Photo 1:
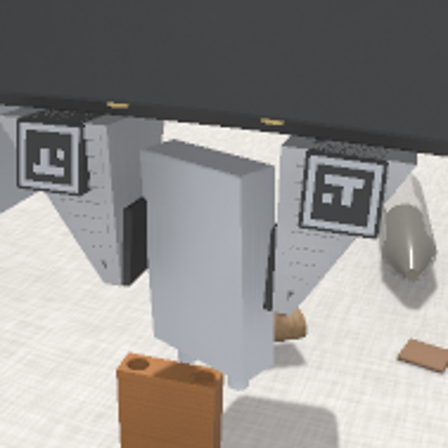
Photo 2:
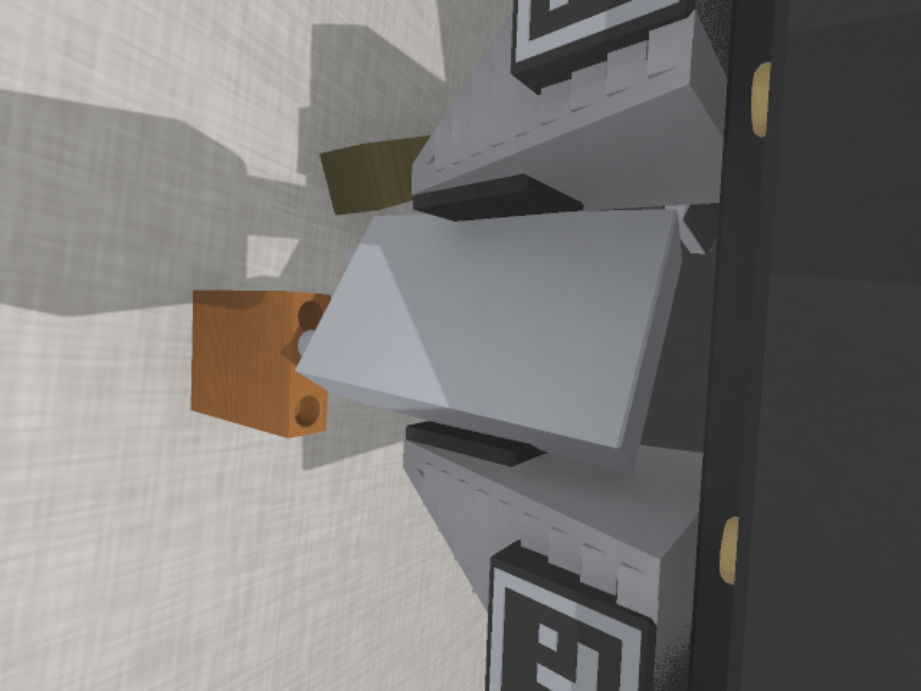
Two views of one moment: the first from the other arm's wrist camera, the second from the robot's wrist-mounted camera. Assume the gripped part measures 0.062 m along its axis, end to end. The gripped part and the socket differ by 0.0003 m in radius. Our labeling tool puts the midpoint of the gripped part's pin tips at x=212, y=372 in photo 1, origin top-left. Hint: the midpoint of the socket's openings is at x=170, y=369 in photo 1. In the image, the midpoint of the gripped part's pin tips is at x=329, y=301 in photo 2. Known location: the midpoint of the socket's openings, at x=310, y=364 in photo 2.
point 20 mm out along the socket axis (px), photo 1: x=170, y=308
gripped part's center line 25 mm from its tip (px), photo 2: x=429, y=313

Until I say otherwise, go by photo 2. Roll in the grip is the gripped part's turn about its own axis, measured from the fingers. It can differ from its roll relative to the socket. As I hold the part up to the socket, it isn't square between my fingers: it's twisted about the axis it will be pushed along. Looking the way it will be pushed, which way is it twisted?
Clockwise

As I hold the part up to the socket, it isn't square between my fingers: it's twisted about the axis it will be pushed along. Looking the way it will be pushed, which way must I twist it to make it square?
Counterclockwise
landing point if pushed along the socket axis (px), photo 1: x=212, y=381
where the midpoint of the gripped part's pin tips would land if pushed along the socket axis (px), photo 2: x=319, y=301

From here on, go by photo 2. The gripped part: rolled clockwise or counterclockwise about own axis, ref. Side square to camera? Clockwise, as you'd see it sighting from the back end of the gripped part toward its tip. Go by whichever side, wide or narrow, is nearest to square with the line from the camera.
clockwise
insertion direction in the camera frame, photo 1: [-0.04, 0.90, 0.43]

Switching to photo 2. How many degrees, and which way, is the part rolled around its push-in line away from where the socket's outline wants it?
28.7° clockwise.
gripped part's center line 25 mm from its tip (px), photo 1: x=209, y=292
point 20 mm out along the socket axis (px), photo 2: x=383, y=374
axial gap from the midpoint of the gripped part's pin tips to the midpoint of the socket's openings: 3.0 mm

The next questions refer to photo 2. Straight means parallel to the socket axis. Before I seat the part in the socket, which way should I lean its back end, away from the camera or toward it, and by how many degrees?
Toward the camera, by 1.6 degrees.

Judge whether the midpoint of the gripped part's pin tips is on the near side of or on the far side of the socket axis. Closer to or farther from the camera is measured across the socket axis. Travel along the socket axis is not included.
far side

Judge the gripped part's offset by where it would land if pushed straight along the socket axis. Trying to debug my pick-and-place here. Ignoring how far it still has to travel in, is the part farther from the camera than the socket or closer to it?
Farther

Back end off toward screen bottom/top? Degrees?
Toward screen bottom, 3.2°

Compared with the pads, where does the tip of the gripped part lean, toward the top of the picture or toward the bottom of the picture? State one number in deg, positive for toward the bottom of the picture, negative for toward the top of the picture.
-4.1
